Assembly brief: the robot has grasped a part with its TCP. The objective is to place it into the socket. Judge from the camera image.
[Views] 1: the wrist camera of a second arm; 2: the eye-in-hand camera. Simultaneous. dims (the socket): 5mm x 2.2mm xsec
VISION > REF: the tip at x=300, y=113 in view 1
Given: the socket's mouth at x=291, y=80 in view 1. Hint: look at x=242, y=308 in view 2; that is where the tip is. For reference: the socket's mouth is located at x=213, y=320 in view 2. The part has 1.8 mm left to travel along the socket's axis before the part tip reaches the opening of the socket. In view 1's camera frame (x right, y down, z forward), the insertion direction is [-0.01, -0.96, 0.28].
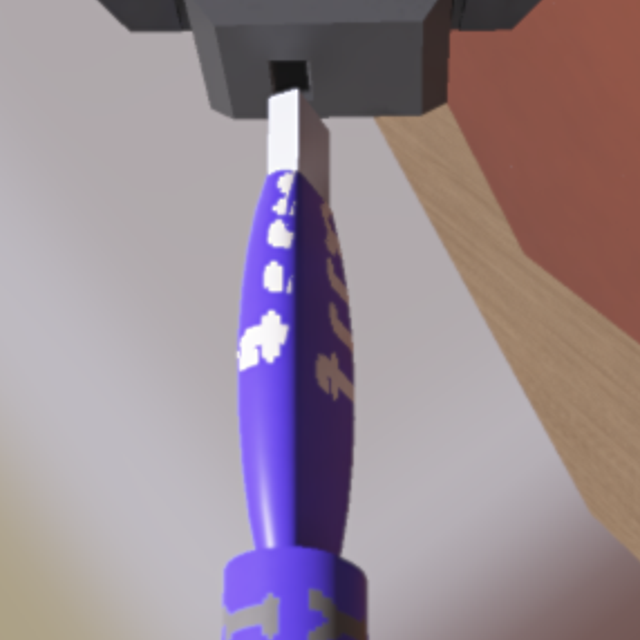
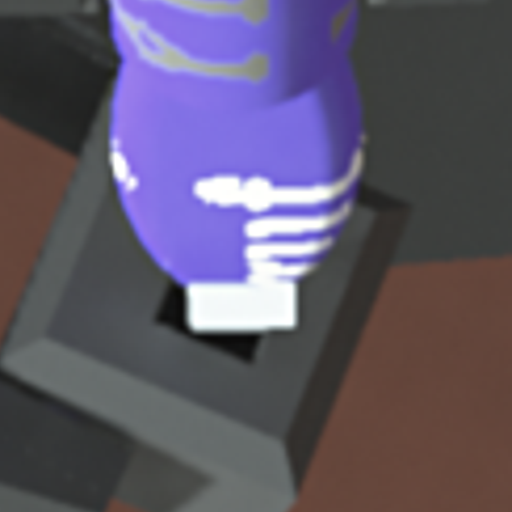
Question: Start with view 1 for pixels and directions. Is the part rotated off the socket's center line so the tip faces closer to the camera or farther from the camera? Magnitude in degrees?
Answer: 11° farther
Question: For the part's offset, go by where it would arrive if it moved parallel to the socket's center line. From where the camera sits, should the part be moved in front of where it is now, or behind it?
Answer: in front
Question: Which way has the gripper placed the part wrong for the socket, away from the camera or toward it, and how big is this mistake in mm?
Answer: Away from the camera, 0.9 mm.
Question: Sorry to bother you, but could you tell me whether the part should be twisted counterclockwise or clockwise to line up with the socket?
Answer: Clockwise
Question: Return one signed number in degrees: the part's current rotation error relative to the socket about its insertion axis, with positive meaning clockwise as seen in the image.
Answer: -23
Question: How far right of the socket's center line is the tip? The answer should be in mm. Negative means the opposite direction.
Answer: 0.6
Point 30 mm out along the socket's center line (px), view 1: x=291, y=541
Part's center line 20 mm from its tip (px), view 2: x=238, y=143
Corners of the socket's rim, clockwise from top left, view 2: x=173, y=278, x=269, y=321, x=252, y=362, x=156, y=319
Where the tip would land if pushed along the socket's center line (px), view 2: x=235, y=318
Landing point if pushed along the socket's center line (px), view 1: x=300, y=87
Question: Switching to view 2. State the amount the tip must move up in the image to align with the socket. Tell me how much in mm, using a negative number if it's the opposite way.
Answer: -0.1
